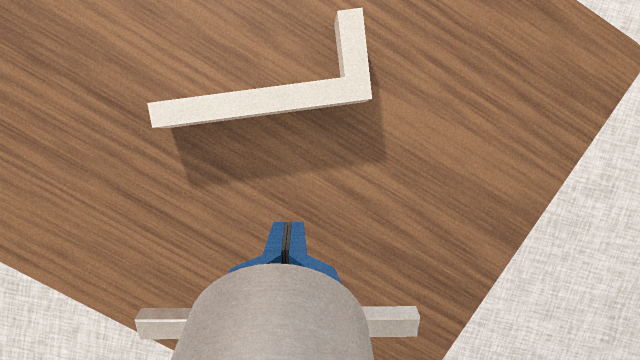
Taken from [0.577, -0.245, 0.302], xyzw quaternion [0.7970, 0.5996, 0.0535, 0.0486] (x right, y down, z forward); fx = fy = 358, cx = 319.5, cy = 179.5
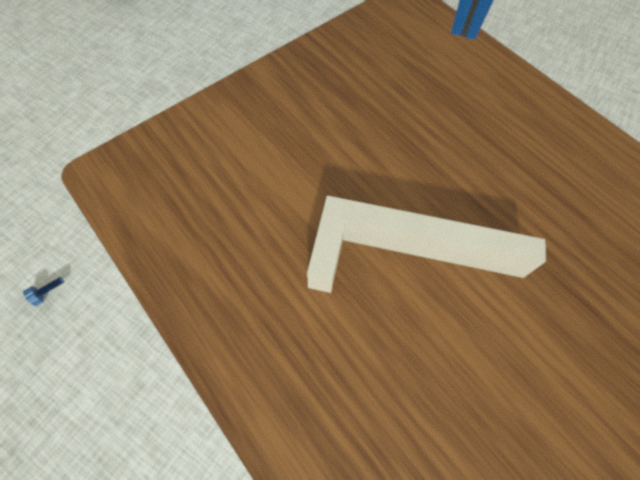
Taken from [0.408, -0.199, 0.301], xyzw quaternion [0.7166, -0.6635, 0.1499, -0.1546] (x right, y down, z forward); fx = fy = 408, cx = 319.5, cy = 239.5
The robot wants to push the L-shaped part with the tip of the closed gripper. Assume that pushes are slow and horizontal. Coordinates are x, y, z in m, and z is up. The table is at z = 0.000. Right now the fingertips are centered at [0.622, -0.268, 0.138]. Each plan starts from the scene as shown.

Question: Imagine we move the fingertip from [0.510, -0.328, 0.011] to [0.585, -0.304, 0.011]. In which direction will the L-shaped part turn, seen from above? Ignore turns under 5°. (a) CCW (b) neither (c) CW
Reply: a

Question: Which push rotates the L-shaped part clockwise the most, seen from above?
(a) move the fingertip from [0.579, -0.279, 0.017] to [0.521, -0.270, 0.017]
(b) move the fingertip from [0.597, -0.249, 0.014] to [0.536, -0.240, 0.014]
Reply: (a)

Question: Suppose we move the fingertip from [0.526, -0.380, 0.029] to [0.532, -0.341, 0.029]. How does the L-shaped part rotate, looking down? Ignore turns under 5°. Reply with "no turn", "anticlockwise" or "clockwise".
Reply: no turn

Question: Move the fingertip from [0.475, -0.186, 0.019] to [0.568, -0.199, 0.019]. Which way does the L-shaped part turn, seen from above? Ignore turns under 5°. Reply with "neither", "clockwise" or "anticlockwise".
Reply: clockwise

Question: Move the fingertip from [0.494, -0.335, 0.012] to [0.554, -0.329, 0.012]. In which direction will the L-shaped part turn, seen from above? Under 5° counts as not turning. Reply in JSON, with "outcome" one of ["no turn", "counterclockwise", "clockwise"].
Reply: {"outcome": "counterclockwise"}
